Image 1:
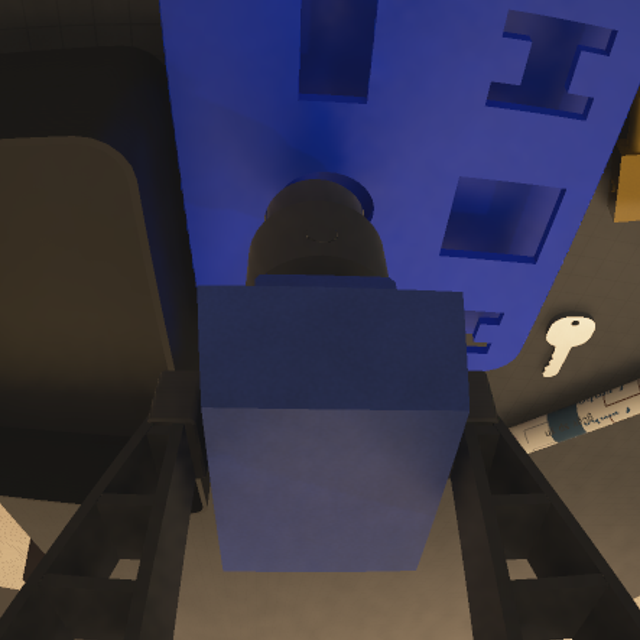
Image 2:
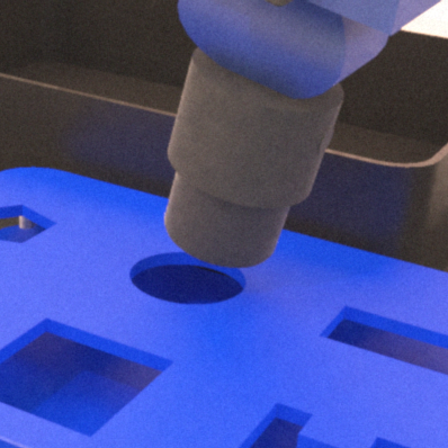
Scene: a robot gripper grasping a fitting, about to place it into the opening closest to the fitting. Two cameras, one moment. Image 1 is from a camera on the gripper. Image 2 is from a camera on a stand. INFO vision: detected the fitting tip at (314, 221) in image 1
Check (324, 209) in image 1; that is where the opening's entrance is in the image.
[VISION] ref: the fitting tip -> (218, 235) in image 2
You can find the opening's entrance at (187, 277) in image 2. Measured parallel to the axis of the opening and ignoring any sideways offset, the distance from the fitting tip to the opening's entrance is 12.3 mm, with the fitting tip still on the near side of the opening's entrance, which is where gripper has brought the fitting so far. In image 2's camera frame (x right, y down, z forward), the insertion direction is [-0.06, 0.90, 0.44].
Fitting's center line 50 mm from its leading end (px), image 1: (319, 332)
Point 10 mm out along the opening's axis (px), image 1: (324, 231)
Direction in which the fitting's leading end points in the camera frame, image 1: [-0.03, -0.70, 0.71]
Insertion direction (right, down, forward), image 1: [0.02, -0.84, 0.54]
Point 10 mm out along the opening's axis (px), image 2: (190, 241)
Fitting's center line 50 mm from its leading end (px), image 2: (274, 54)
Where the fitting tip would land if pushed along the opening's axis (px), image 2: (214, 279)
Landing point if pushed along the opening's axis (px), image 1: (315, 194)
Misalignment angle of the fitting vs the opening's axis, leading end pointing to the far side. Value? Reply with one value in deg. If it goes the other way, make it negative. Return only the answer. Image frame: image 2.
7.8
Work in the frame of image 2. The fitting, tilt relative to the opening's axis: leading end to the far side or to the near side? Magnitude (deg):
Far side, 7.8°
